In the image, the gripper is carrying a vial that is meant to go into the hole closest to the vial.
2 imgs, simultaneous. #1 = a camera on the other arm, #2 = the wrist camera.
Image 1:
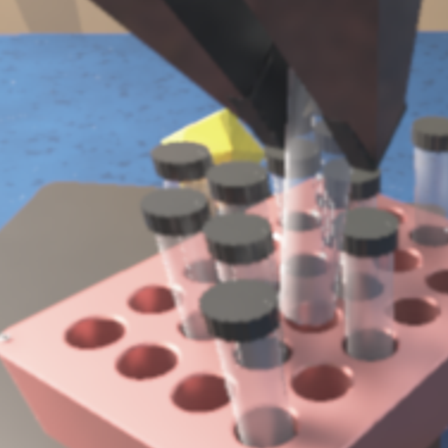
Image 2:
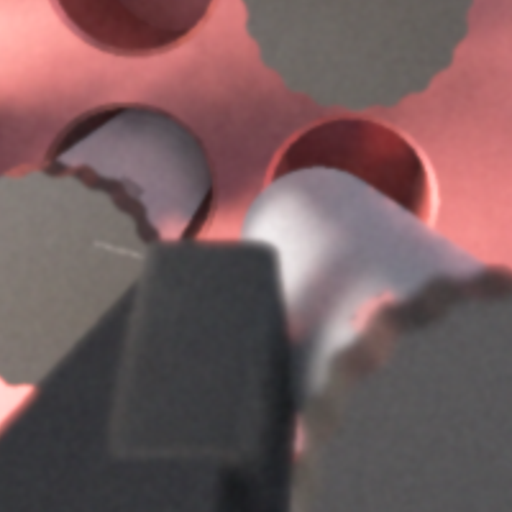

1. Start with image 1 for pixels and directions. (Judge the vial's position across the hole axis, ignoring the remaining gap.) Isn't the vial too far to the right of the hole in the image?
No
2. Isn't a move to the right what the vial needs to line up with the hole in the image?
Yes
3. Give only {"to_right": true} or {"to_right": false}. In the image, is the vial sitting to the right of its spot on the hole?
{"to_right": false}
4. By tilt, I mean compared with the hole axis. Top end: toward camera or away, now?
toward
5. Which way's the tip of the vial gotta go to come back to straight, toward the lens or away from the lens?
Toward
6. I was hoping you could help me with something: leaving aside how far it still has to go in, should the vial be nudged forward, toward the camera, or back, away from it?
forward
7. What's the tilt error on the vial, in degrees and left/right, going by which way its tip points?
10° left
